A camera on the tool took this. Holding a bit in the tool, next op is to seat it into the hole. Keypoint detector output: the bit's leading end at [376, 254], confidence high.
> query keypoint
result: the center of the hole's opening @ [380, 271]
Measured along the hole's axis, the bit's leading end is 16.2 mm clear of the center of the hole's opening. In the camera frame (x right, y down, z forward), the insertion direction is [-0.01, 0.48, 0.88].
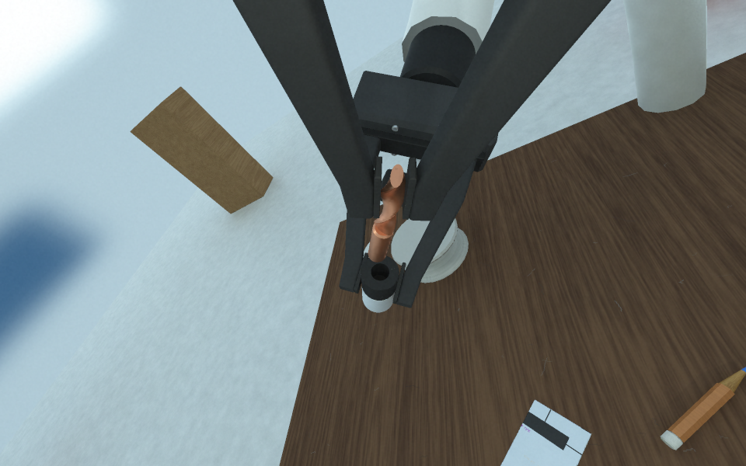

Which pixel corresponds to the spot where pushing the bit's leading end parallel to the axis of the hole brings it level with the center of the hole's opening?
[376, 265]
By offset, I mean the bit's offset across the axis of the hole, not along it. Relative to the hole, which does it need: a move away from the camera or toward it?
toward
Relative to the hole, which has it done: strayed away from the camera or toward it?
away
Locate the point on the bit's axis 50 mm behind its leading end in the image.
[387, 211]
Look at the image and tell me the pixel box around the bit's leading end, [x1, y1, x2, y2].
[369, 247, 383, 261]
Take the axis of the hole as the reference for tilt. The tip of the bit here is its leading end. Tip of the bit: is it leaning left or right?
Left.
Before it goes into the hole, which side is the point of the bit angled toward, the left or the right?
It's angled toward the left.
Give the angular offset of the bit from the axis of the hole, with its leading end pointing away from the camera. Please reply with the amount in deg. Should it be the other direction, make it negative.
4
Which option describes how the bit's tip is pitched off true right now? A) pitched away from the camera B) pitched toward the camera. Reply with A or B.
A
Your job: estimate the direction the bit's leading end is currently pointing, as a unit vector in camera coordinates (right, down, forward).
[-0.08, 0.42, 0.91]
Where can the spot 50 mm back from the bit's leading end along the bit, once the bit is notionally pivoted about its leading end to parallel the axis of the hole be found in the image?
[379, 203]
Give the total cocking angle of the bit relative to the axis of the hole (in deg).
6 degrees
